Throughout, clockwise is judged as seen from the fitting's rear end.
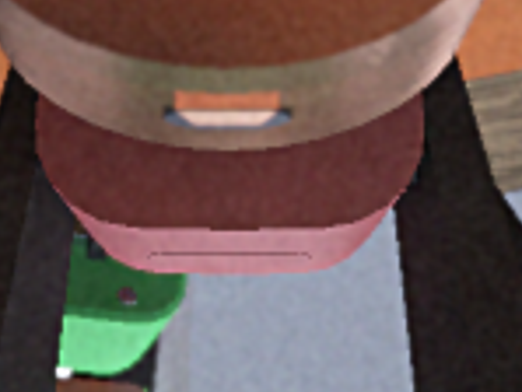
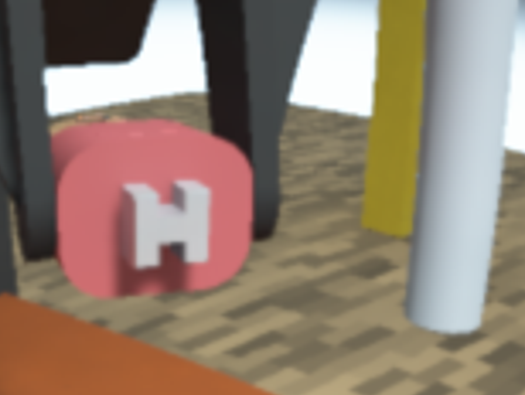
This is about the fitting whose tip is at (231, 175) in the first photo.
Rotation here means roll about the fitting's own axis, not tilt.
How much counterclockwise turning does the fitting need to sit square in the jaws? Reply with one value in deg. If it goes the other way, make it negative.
0
